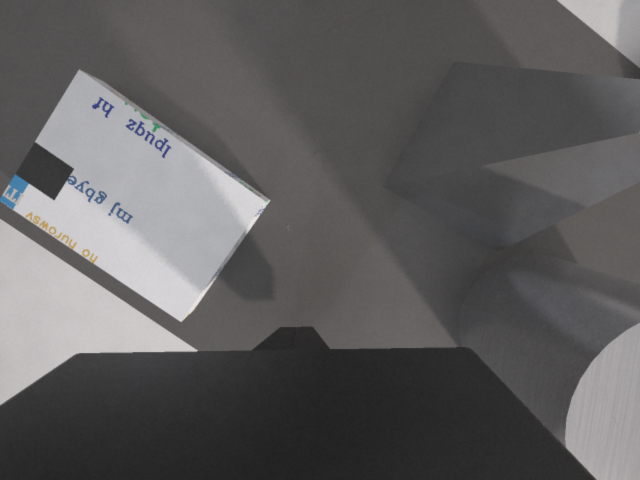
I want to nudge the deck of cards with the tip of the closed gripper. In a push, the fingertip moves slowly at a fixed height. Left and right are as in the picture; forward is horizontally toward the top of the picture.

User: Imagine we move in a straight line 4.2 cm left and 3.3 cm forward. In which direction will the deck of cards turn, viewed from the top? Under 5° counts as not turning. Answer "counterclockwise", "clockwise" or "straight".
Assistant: straight
